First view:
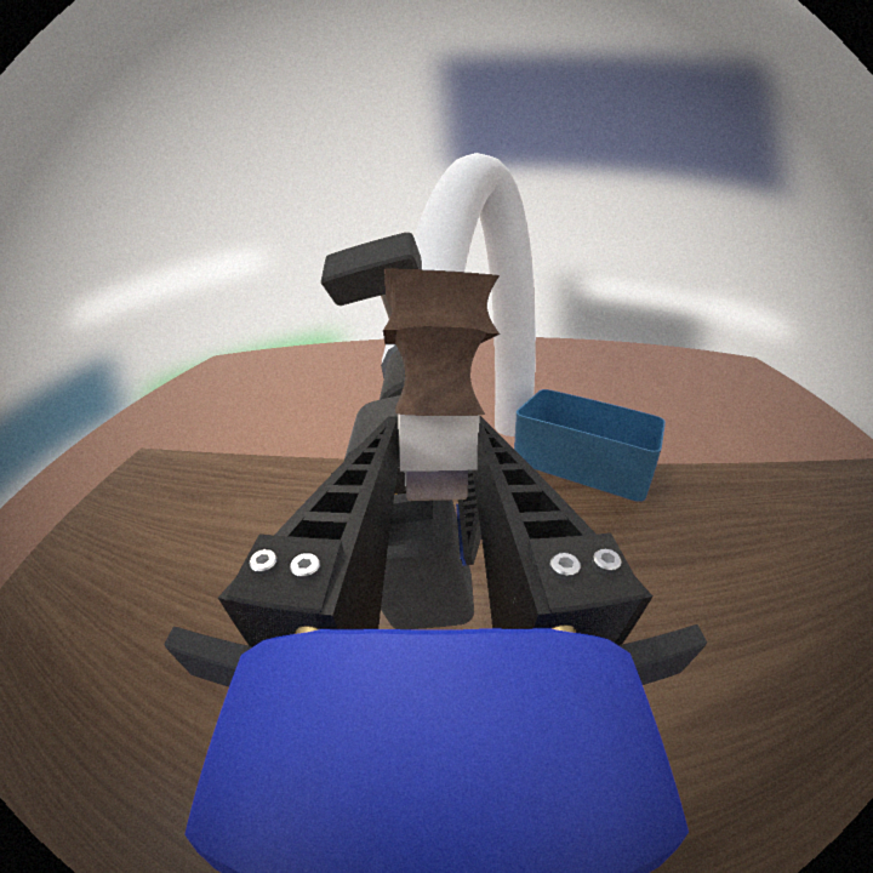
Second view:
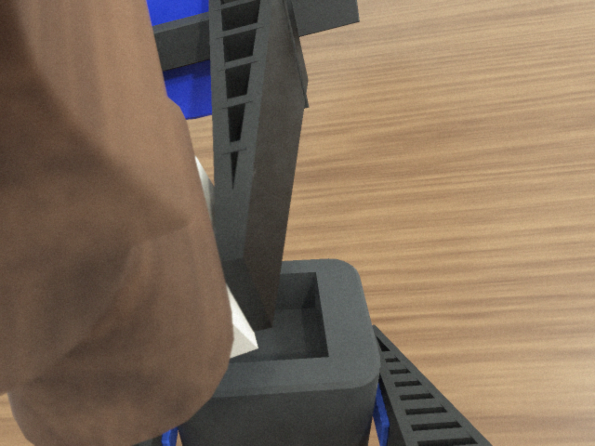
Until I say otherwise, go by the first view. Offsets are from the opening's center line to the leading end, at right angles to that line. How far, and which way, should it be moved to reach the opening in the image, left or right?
16 mm left
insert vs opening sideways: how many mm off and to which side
16 mm, right
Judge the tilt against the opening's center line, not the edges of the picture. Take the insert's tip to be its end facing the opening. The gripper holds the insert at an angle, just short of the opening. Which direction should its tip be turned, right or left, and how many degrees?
Right, 17.6 degrees
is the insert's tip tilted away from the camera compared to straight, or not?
no
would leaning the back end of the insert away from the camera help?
no
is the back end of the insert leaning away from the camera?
yes
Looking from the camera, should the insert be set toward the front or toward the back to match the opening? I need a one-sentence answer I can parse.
It should be set toward the front.
